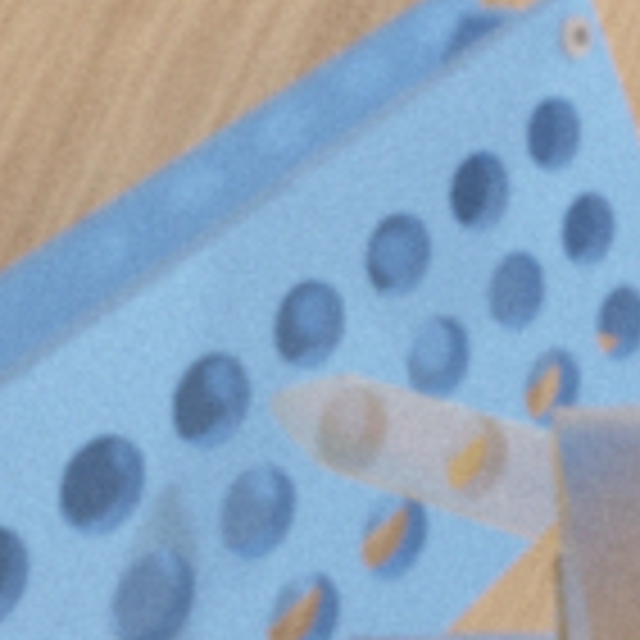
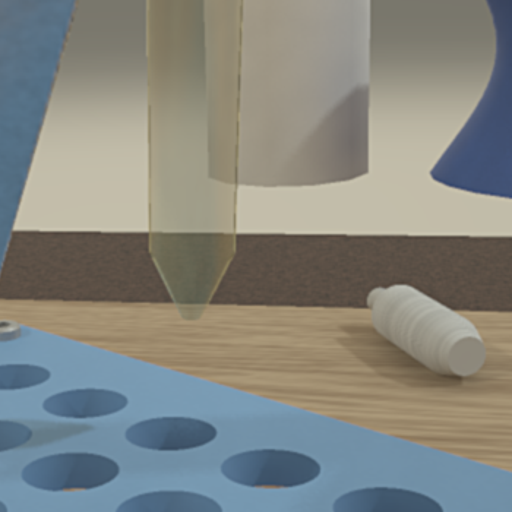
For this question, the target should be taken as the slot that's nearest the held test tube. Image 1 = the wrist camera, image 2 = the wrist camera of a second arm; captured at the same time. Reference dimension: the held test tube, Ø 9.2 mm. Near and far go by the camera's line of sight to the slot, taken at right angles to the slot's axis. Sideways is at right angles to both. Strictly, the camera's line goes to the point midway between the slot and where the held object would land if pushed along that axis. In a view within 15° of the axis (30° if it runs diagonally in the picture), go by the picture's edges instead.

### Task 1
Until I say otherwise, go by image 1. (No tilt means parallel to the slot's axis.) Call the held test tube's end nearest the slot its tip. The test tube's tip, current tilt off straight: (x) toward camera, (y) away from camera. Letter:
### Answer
x
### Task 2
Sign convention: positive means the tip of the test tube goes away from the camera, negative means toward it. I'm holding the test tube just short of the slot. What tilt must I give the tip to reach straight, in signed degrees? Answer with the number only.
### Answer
14
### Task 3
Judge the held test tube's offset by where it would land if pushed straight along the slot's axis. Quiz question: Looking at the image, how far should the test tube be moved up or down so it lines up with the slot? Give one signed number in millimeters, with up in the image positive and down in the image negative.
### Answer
-2.4 mm
